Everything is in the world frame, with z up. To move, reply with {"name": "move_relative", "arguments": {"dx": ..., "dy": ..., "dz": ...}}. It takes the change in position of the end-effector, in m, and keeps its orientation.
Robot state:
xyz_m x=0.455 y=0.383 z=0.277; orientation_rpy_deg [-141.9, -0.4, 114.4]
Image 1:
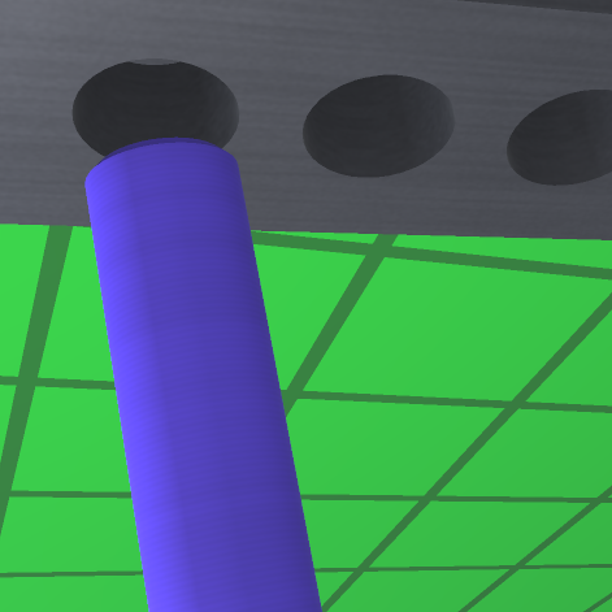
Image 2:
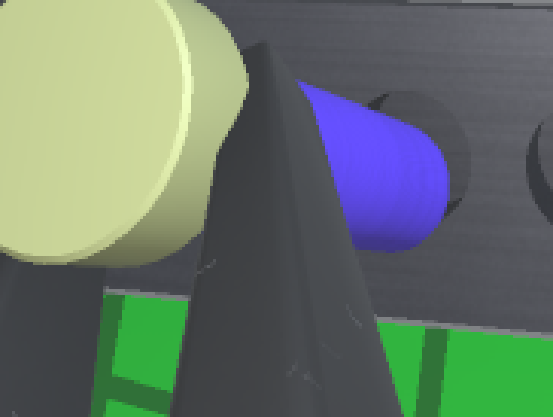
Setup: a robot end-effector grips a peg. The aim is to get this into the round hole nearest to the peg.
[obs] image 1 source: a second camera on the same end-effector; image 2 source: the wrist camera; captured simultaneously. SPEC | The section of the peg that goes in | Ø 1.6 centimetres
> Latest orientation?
[-141.9, -0.4, 114.4]
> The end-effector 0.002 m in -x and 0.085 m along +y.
{"name": "move_relative", "arguments": {"dx": -0.002, "dy": 0.085, "dz": 0.000}}
